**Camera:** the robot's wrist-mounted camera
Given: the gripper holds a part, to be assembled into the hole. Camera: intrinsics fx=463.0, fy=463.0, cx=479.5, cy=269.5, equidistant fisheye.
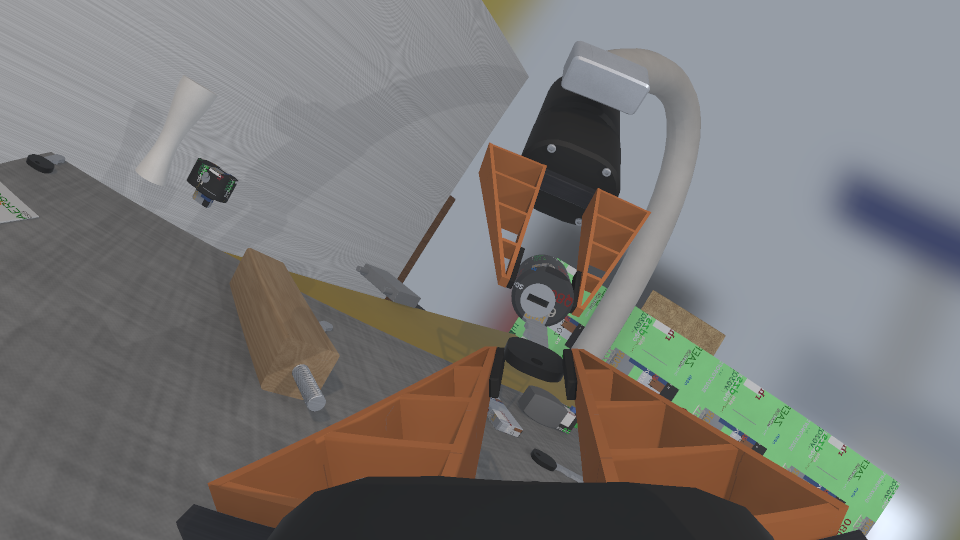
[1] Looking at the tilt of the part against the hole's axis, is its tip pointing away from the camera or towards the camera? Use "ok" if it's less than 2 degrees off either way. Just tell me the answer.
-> ok
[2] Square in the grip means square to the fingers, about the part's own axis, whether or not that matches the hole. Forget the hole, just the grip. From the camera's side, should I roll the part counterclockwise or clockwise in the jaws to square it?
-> counterclockwise
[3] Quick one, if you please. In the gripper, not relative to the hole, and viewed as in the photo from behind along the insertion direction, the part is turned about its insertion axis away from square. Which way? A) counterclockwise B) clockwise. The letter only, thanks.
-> B
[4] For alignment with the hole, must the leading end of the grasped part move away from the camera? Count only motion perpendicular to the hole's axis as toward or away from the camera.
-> No
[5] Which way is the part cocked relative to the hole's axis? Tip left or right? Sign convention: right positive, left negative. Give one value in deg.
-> 0
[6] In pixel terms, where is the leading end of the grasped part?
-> (535, 323)
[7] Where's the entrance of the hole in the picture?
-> (537, 300)
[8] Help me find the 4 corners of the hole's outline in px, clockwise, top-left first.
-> (529, 293), (549, 302), (546, 308), (526, 299)
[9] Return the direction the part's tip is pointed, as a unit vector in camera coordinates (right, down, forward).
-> [0.12, -0.19, 0.97]
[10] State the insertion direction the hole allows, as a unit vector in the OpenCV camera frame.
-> [0.12, -0.19, 0.97]
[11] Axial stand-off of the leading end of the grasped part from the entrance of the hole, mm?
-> Hard to tell when looking along the axis: probably 6 to 26 mm. A look from the side would settle it.
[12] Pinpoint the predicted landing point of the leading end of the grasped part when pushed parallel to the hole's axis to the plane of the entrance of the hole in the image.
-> (535, 307)
